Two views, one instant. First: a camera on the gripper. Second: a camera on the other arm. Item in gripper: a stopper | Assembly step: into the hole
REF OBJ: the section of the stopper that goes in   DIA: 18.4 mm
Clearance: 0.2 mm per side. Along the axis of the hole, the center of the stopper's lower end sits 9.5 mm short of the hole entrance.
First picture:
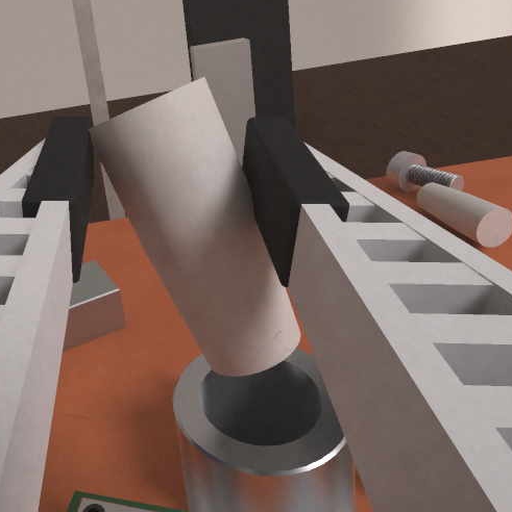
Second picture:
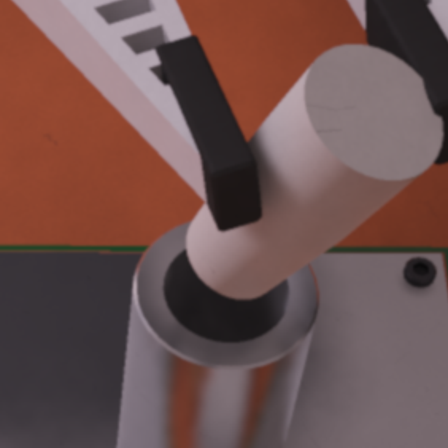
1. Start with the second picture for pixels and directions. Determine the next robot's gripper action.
Swing the stopper's back end 20° left and 4° away from the camera, pivoting on its tip. Then slide it straight in.
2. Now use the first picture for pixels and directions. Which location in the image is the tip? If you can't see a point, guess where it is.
(253, 346)
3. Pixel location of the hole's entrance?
(258, 395)
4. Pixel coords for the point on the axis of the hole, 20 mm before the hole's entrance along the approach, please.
(248, 287)
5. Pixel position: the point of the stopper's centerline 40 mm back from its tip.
(147, 109)
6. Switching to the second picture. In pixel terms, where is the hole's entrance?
(226, 289)
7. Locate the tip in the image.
(233, 252)
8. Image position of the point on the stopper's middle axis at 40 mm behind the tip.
(370, 115)
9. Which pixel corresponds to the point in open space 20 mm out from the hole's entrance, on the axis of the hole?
(240, 208)
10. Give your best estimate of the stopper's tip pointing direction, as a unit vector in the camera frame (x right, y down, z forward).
[-0.30, 0.41, 0.86]
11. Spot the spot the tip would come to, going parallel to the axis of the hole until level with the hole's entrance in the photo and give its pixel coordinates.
(227, 289)
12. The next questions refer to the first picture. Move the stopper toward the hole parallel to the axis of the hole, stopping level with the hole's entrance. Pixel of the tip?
(257, 395)
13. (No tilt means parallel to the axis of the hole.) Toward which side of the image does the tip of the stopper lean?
Right
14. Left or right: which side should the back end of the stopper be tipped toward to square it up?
Right
